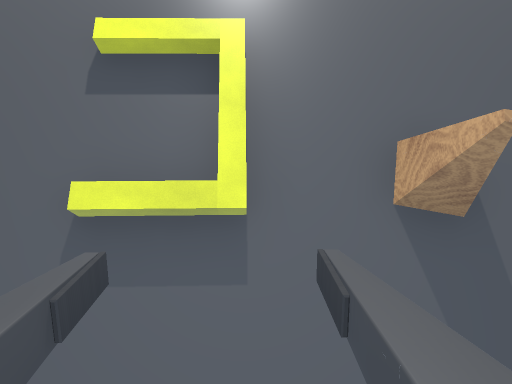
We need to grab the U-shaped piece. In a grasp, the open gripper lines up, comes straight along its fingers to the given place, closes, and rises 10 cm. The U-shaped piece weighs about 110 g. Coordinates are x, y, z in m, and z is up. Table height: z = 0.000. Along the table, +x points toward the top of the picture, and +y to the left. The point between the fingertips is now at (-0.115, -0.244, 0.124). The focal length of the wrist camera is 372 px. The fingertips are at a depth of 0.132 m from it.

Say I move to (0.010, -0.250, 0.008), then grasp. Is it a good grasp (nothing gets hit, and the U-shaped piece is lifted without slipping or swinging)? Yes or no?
Yes

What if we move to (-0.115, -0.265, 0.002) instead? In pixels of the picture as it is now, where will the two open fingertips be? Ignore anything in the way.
(204, 290) and (315, 288)

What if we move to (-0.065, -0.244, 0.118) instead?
(128, 144) and (307, 143)
